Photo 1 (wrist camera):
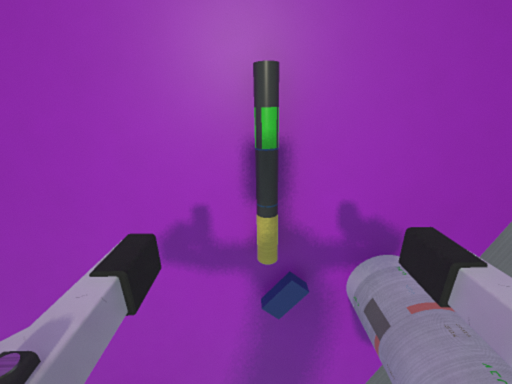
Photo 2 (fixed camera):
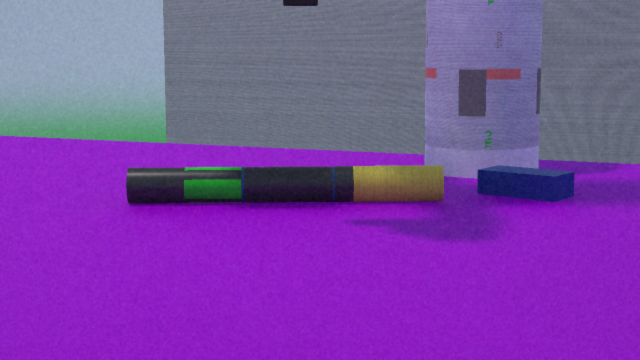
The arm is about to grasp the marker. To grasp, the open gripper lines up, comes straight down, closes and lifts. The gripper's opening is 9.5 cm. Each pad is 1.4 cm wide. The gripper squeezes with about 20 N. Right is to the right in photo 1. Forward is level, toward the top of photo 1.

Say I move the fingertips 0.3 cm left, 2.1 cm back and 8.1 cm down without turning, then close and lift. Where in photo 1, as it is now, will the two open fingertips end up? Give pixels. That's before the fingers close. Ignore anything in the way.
[199, 212] and [325, 209]

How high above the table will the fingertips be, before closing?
0.7 cm

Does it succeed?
Yes
